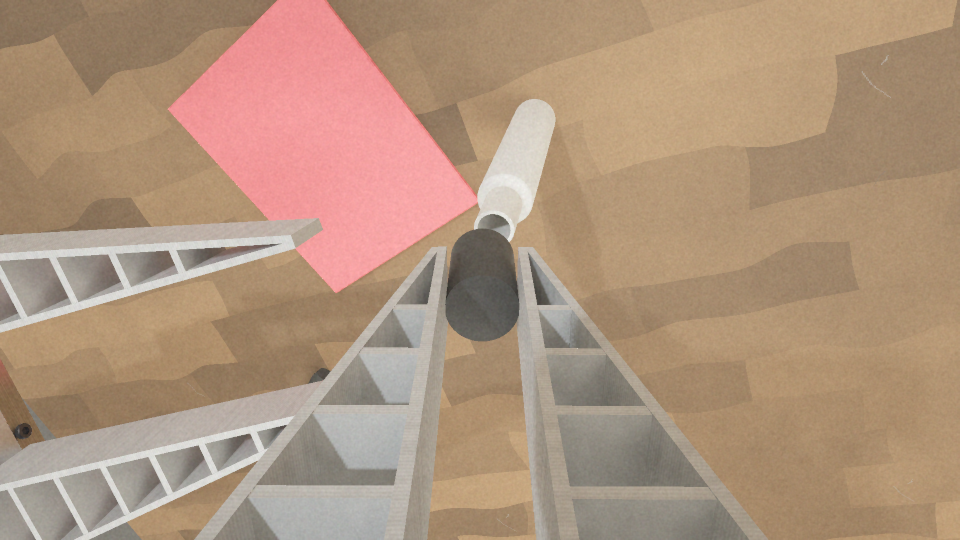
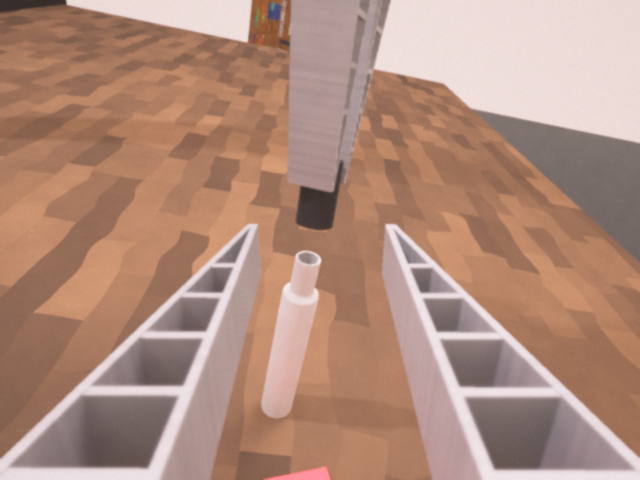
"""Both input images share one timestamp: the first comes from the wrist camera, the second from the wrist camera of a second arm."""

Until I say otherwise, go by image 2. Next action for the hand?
Swing the held cap's tail end 3 deg to the right and 11 deg nearer to the camera, pivoting on its leading end. Shift the held cap 1 mm to the right. Then guide it straight on.
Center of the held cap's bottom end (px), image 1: (482, 257)
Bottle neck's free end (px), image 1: (494, 229)
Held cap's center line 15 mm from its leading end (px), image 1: (482, 284)
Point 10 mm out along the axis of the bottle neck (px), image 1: (487, 246)
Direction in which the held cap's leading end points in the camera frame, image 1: [0.00, -0.42, 0.91]
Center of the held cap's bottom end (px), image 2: (314, 223)
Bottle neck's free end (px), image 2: (308, 258)
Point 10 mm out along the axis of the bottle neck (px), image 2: (312, 238)
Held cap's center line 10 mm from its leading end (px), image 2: (317, 200)
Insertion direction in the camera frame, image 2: [-0.19, 0.83, 0.52]
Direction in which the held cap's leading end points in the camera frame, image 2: [-0.15, 0.93, 0.34]
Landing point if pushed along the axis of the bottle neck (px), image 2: (306, 257)
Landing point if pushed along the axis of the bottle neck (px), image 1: (493, 226)
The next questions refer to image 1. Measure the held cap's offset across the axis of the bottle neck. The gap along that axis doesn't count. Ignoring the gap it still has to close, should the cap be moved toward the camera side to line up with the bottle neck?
No
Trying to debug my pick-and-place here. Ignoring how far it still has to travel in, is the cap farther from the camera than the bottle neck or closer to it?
Closer
